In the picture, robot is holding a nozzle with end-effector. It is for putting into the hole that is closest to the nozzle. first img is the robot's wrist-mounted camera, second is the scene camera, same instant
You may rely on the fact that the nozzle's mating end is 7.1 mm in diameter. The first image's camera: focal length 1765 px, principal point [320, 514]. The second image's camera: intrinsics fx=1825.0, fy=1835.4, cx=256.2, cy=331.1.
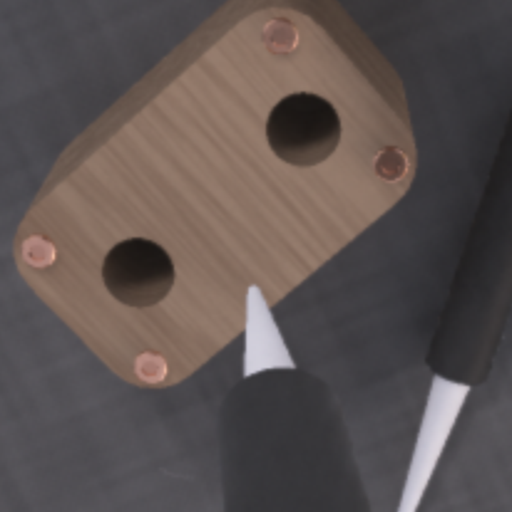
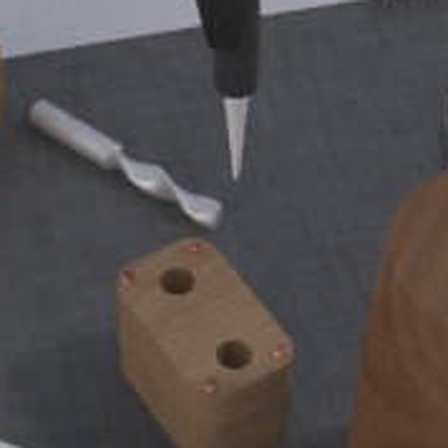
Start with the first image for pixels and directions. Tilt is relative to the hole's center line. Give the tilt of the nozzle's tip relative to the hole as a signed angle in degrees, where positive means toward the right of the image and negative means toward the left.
-6°

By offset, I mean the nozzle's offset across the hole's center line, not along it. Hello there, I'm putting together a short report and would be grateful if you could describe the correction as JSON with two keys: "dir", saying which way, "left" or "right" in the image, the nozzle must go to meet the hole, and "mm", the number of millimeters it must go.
{"dir": "right", "mm": 4.7}

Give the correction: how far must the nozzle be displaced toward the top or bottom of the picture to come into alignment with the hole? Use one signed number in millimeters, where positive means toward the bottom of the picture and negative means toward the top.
-1.5 mm
